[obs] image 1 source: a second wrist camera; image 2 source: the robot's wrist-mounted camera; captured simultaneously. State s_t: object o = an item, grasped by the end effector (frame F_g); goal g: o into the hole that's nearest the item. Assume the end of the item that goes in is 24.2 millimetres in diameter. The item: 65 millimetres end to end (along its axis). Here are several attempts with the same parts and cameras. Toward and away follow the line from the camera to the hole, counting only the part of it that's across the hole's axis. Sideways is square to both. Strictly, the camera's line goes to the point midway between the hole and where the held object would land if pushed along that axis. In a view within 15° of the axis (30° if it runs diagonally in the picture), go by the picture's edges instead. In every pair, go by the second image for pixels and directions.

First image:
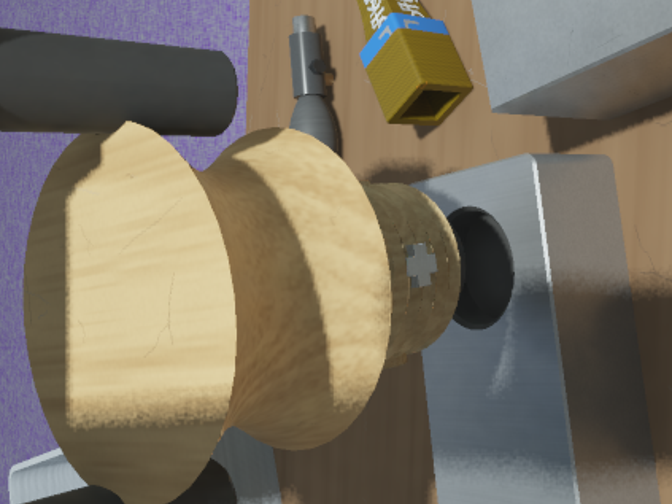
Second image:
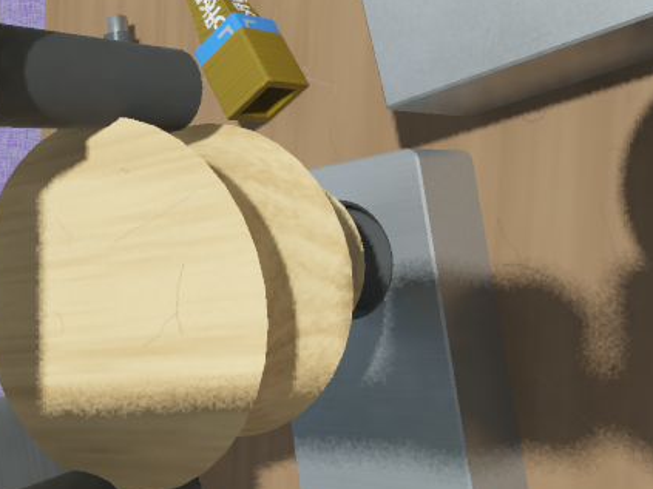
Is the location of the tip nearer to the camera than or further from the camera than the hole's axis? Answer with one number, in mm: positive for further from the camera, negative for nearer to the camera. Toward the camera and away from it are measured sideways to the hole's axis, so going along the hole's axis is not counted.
-0.9
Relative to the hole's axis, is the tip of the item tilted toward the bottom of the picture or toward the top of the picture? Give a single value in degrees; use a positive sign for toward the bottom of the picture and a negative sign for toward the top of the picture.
-2.3
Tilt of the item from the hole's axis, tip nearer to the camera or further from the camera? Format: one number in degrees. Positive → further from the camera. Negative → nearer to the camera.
9.7
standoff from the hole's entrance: 13.7 mm

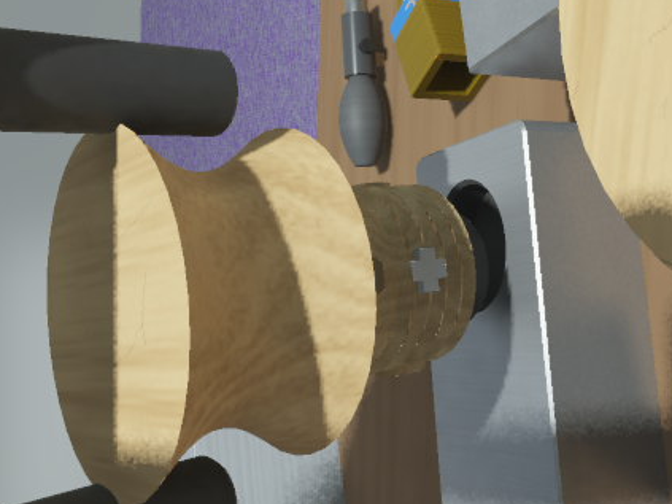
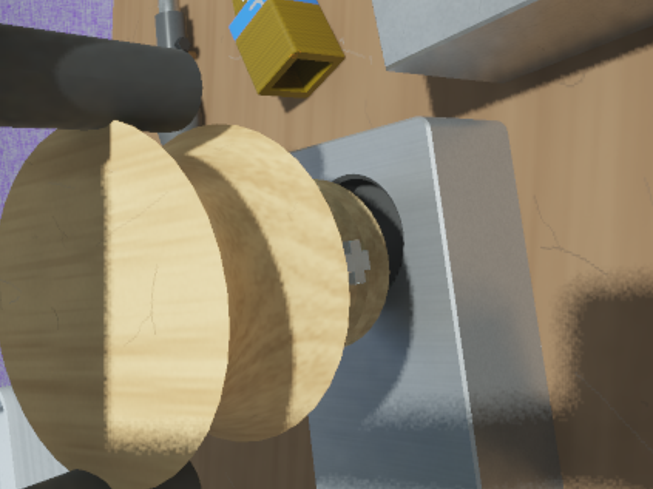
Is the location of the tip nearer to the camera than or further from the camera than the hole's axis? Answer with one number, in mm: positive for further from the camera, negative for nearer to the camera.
0.8
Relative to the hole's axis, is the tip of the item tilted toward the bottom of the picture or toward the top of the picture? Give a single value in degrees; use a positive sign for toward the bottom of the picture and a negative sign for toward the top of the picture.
-2.0
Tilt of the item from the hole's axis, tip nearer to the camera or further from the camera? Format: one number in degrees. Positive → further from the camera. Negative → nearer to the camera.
11.0
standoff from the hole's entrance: 4.4 mm

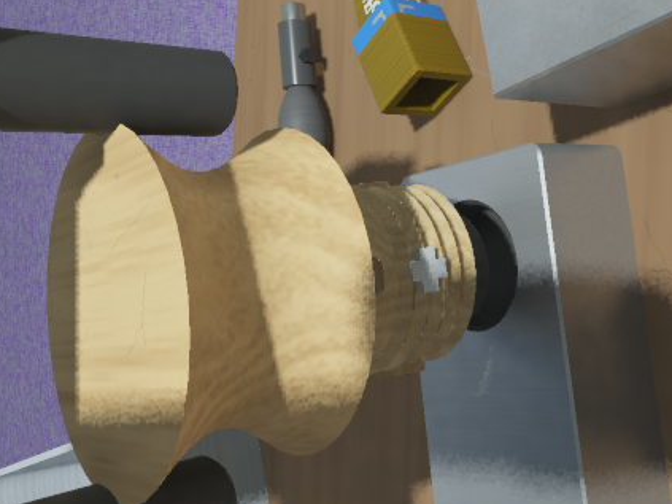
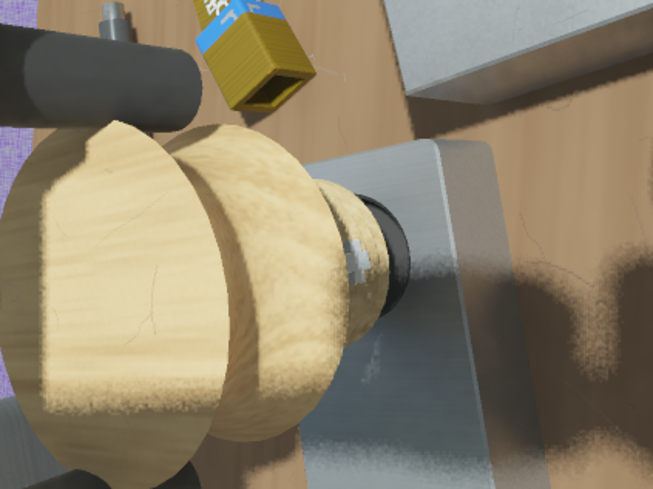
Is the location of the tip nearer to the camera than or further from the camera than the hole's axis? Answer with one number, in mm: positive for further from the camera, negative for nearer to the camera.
0.0
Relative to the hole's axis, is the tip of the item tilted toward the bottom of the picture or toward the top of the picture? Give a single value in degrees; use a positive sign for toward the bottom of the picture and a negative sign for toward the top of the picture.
0.0
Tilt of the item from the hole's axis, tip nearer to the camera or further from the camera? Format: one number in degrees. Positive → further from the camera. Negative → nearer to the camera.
0.0
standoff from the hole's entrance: 5.6 mm

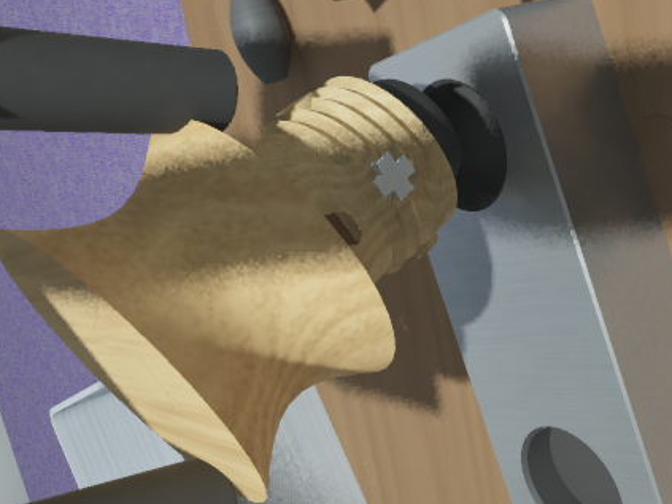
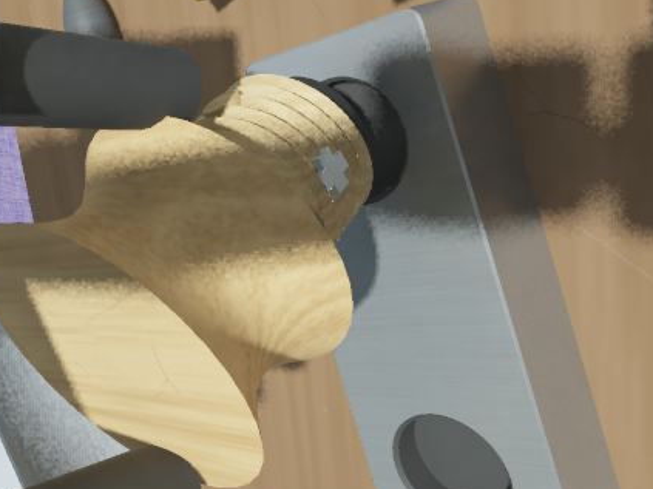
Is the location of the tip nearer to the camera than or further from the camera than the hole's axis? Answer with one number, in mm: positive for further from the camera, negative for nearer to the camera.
0.9
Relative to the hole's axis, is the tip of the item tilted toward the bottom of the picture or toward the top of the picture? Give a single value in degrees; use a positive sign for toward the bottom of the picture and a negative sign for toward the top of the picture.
-19.1
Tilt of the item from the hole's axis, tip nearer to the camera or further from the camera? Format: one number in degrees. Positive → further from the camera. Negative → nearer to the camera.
-6.9
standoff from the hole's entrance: 7.5 mm

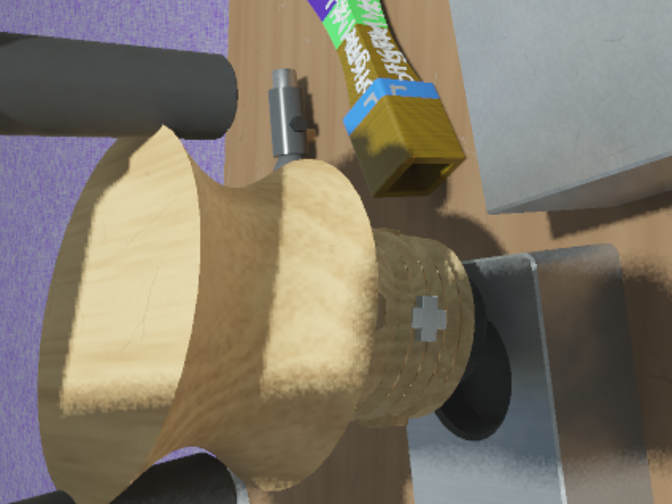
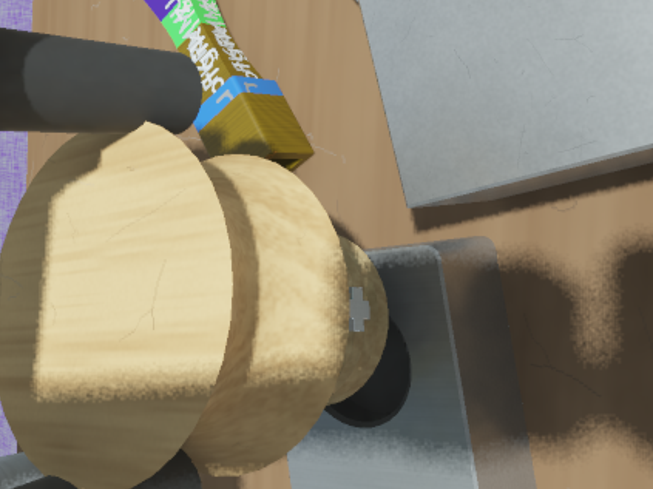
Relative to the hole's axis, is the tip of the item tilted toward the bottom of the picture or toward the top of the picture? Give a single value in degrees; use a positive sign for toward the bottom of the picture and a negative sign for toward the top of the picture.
10.7
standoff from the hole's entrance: 2.4 mm

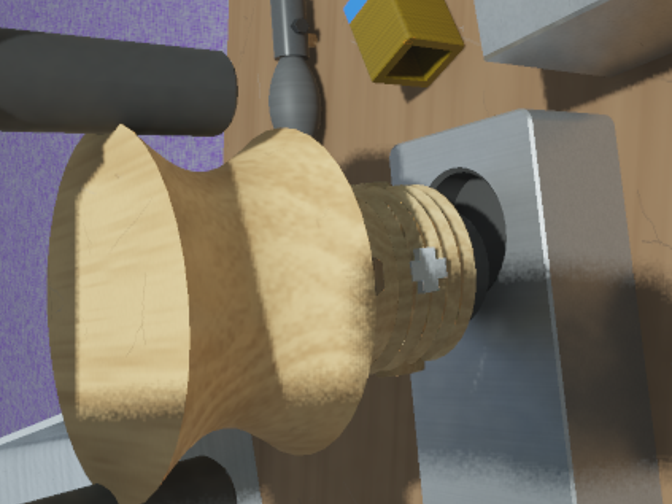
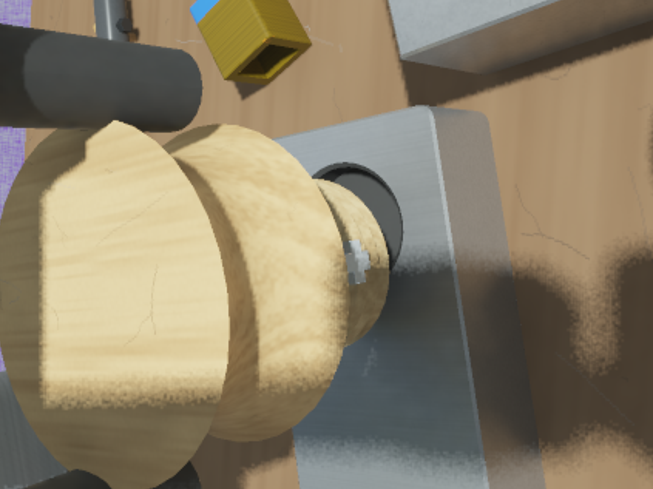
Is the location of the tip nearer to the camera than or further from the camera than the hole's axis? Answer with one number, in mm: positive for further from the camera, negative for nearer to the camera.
1.4
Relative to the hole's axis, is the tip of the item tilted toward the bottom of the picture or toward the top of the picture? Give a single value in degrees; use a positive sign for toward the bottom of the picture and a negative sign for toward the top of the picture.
0.0
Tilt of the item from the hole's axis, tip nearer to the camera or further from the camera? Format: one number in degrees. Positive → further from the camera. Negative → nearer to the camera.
0.0
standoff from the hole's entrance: 2.4 mm
